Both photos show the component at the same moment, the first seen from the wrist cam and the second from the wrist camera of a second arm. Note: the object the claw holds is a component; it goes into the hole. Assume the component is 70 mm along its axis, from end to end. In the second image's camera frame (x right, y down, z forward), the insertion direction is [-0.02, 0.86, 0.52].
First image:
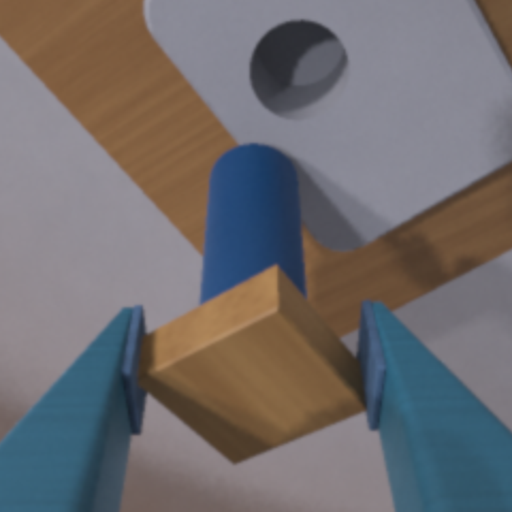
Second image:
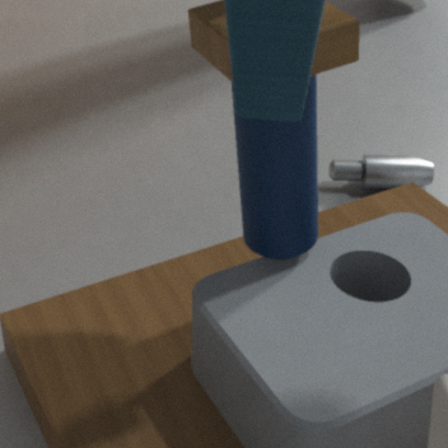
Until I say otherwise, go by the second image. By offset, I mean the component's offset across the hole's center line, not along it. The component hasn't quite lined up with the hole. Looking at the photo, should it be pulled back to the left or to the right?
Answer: It should be pulled back to the right.

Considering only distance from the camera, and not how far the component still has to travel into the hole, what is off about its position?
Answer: It is too far from the camera

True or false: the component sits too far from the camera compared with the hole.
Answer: True

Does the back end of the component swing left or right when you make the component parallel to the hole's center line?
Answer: Right

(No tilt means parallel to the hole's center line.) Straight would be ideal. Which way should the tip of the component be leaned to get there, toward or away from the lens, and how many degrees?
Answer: Toward the lens, 4°
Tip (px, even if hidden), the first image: [253, 178]
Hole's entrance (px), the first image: [298, 72]
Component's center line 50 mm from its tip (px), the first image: [253, 317]
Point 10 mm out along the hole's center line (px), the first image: [298, 88]
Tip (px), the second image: [280, 239]
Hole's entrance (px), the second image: [370, 275]
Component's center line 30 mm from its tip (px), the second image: [276, 153]
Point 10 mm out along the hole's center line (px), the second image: [374, 246]
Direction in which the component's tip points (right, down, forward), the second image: [0.08, 0.83, 0.56]
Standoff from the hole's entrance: 1.5 mm
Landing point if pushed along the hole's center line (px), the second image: [280, 243]
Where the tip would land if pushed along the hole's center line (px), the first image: [254, 176]

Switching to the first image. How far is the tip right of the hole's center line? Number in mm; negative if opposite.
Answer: -8.1
